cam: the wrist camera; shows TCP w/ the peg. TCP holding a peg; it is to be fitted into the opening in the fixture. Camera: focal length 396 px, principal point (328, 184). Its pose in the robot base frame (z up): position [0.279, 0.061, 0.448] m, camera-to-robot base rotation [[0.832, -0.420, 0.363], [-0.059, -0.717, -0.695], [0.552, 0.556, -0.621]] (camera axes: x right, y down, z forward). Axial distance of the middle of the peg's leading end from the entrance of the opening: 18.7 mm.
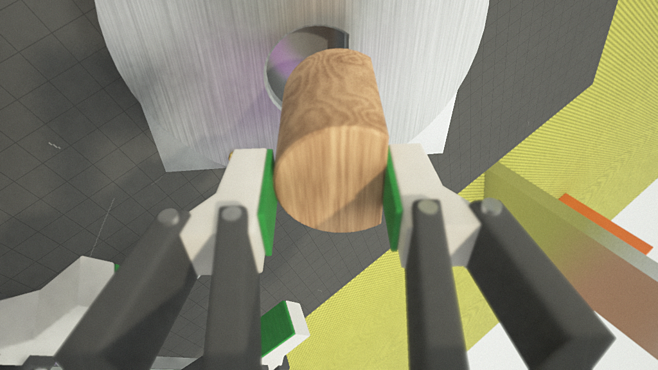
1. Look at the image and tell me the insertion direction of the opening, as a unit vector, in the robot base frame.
[0.47, -0.03, -0.88]
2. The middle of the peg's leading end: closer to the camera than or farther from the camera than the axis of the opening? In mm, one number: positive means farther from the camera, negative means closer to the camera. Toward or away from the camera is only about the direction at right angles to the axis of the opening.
1.3
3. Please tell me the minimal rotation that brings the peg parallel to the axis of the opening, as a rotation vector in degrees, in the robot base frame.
[0, 4, 0]
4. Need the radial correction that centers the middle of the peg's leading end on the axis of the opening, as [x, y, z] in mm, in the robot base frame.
[-5.7, 0.6, -3.0]
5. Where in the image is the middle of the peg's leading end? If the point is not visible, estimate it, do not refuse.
(337, 100)
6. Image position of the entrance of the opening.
(316, 77)
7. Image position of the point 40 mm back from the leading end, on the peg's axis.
(342, 166)
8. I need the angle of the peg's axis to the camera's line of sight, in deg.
30°
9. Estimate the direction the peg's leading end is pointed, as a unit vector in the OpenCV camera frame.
[-0.02, -0.67, 0.74]
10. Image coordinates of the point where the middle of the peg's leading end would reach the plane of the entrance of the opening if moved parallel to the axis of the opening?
(332, 77)
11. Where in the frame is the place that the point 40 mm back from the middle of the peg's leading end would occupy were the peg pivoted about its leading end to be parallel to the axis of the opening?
(352, 166)
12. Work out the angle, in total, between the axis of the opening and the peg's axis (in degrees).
4°
